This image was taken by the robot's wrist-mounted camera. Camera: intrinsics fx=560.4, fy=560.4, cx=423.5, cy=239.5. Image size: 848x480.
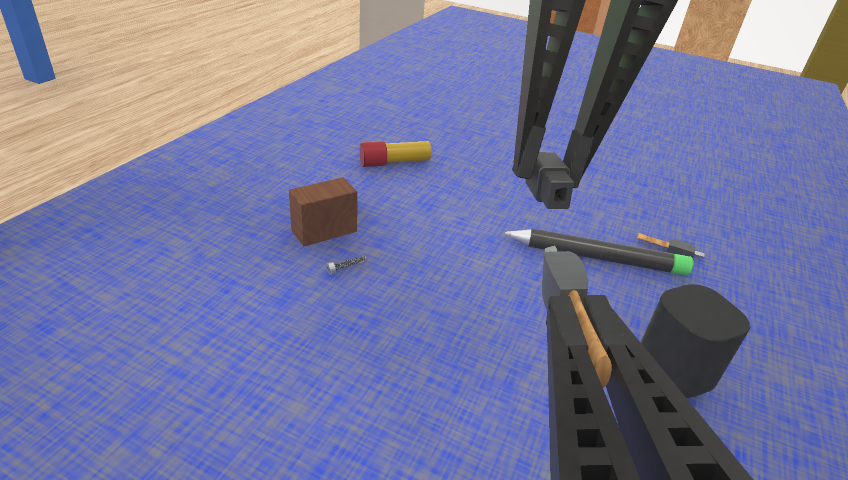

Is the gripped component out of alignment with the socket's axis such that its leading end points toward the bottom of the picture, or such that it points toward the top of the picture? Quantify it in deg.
down, 2°

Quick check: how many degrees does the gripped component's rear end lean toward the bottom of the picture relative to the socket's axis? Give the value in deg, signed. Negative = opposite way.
-2

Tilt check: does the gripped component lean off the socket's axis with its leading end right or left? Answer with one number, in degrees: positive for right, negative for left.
4

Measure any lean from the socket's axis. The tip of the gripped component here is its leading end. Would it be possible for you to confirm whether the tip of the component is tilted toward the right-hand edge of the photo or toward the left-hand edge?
It is tilted toward the right-hand edge.

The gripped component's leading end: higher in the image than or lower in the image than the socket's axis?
lower

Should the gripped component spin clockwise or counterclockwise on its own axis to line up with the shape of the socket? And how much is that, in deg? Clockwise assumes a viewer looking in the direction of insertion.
clockwise, 4°

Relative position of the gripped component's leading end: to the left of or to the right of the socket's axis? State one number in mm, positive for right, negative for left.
-8.6

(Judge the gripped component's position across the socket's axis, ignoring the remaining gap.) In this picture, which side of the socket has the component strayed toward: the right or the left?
It has strayed toward the left.
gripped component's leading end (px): (549, 253)
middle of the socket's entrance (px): (560, 195)
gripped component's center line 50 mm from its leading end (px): (597, 360)
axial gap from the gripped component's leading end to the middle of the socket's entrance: 22.0 mm
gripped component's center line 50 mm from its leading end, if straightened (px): (612, 368)
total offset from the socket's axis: 12.1 mm
